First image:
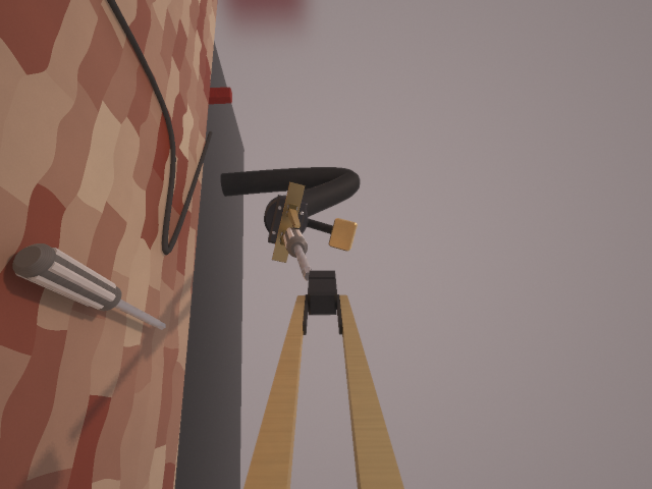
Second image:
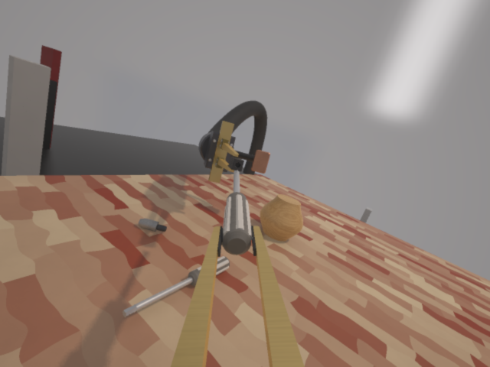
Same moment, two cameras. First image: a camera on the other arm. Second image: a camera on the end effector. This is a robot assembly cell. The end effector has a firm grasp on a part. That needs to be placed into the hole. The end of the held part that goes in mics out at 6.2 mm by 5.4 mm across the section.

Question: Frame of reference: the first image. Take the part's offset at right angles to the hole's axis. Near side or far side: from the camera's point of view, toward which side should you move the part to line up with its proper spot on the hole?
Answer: Near side
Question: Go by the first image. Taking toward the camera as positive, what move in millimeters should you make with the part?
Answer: 2.2 mm
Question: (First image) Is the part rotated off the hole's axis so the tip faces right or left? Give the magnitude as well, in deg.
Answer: right, 8°
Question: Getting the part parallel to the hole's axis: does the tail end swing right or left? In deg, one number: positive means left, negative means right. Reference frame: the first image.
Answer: -8
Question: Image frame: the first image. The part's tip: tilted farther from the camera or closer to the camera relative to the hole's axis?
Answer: closer
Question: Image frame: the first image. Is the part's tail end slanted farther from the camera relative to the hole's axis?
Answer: yes
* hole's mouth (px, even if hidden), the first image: [322, 280]
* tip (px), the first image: [308, 276]
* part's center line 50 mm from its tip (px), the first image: [300, 256]
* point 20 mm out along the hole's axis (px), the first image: [322, 265]
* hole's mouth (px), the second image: [238, 165]
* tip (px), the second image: [236, 172]
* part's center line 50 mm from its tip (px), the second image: [236, 188]
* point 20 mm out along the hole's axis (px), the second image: [241, 168]
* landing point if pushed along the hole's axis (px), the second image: [234, 171]
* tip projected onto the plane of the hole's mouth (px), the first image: [308, 283]
